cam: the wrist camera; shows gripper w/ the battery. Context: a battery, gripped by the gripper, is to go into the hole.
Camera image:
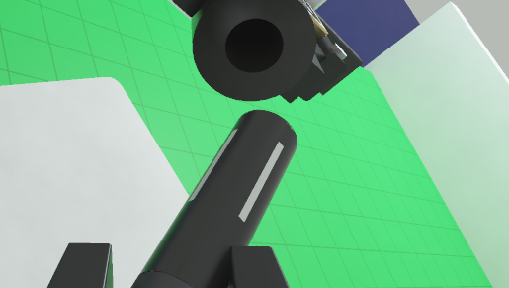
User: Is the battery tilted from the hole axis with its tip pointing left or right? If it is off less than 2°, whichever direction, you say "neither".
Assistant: right
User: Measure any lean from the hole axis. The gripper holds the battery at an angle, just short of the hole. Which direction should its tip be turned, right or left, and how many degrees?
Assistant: Left, 28 degrees
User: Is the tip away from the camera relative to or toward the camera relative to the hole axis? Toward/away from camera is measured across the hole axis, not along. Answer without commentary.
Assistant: away
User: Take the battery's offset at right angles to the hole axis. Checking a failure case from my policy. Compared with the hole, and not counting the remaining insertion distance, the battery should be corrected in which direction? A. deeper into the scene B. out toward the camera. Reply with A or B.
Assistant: B
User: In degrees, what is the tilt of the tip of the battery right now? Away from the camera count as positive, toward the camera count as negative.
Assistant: -3°
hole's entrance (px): (254, 46)
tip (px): (267, 134)
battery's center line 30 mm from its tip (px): (187, 275)
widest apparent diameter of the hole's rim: 59 px
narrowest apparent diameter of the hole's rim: 53 px
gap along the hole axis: 25.6 mm
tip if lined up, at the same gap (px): (270, 109)
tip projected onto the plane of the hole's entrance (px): (251, 68)
